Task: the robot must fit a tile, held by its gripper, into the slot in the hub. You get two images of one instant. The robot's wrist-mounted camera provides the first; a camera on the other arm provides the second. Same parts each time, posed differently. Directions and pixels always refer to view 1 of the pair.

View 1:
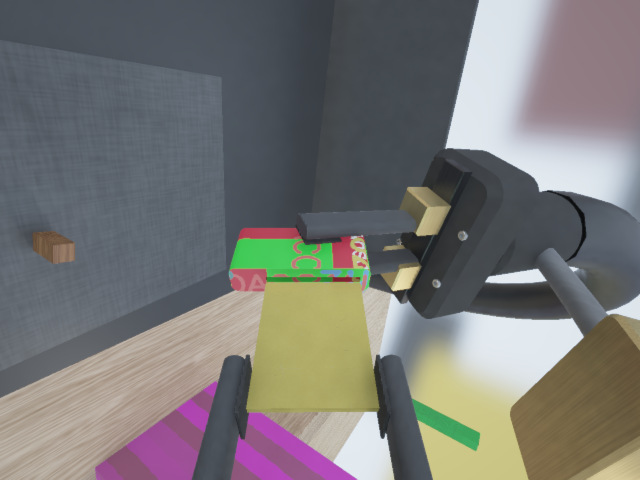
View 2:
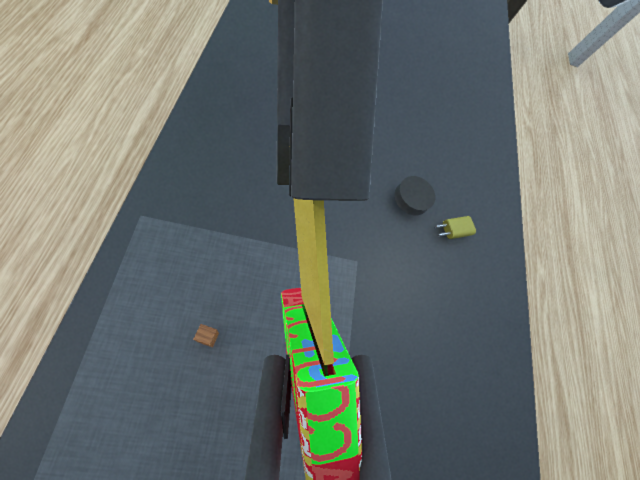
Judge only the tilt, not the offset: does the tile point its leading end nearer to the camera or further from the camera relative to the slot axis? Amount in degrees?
0°
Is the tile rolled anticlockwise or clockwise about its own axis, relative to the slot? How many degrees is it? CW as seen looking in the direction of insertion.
0°
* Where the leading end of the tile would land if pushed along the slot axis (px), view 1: (313, 279)

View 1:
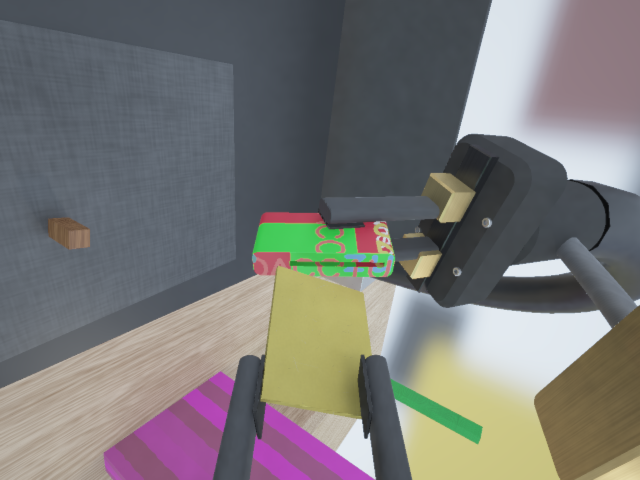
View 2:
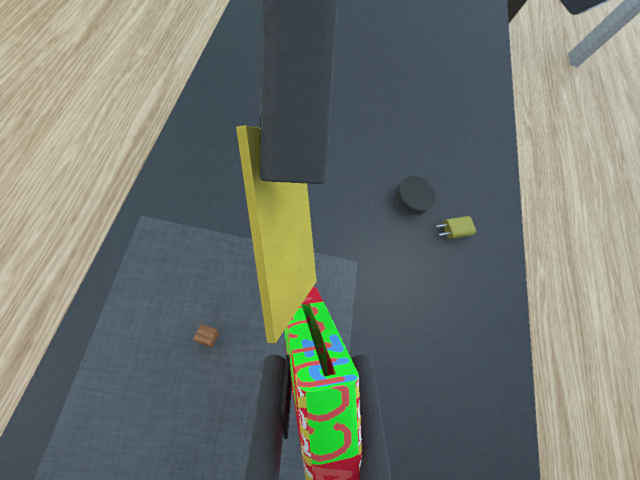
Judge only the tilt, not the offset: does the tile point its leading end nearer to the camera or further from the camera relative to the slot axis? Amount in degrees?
2° nearer
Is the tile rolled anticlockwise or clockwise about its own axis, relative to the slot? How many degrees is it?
25° clockwise
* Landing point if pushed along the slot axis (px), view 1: (321, 271)

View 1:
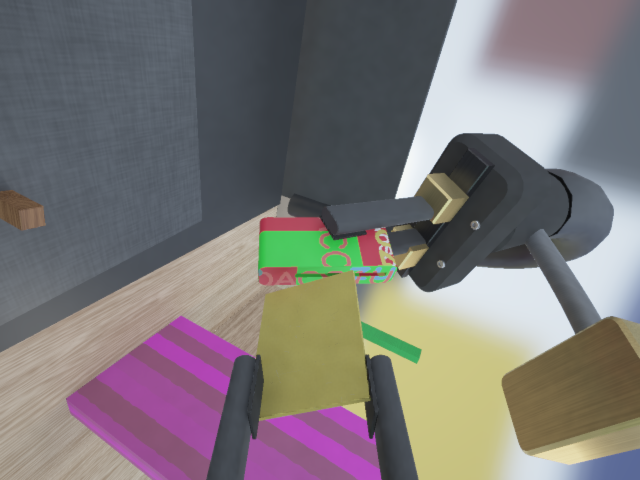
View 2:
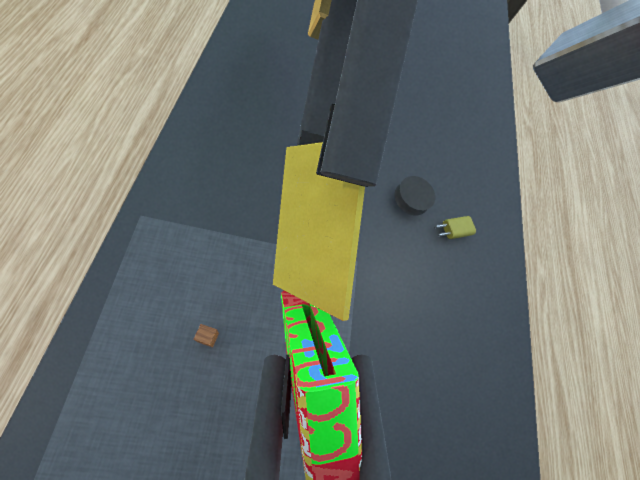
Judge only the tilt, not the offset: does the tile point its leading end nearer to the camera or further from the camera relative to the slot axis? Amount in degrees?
12° further
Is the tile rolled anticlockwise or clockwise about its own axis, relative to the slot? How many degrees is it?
27° anticlockwise
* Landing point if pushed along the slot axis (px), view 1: (308, 276)

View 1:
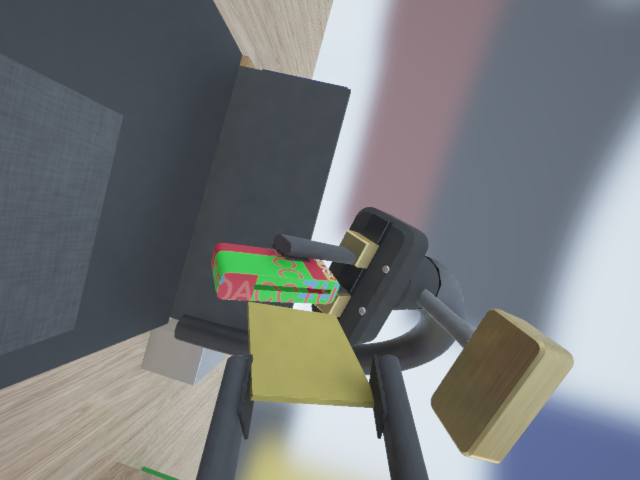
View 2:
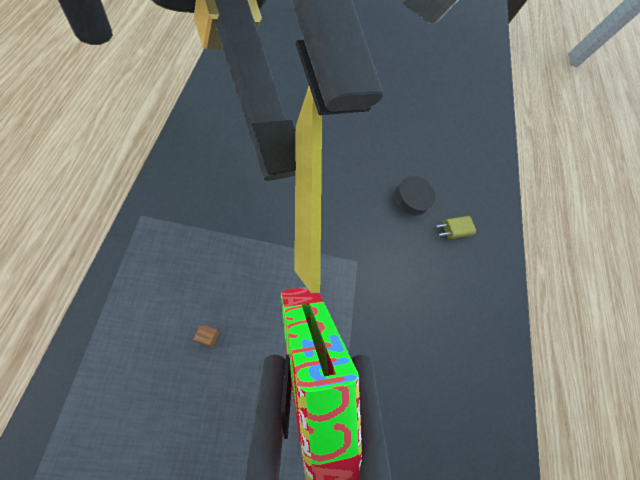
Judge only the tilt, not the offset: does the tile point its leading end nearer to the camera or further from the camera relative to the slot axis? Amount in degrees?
12° further
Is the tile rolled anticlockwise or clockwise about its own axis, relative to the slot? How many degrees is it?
0°
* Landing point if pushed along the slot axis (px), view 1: (284, 291)

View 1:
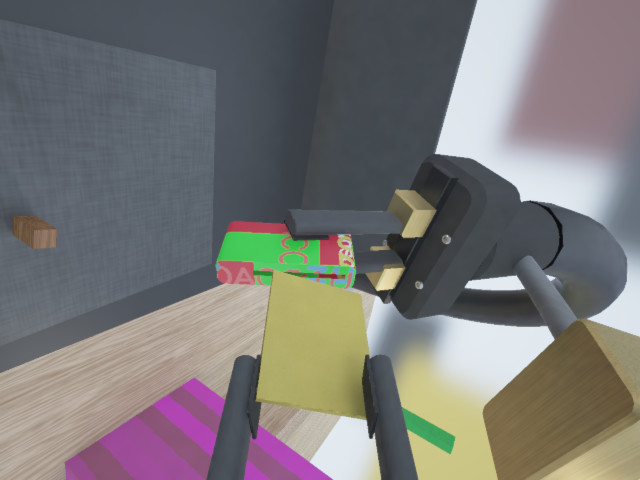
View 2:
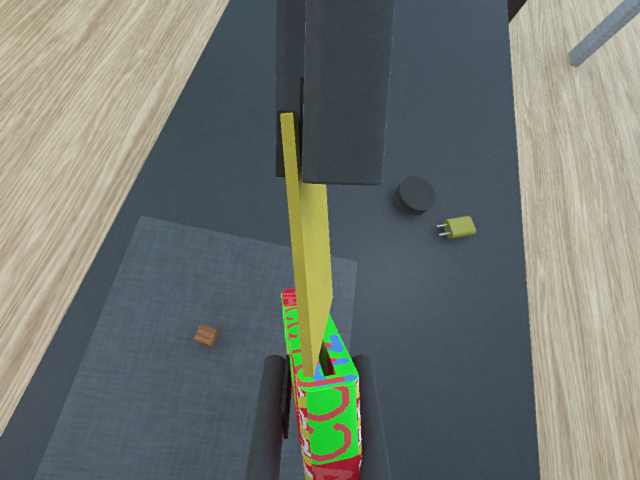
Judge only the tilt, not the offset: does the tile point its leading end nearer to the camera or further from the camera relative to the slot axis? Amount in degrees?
0°
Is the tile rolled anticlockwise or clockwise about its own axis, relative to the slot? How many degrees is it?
19° clockwise
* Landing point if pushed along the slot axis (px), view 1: (317, 274)
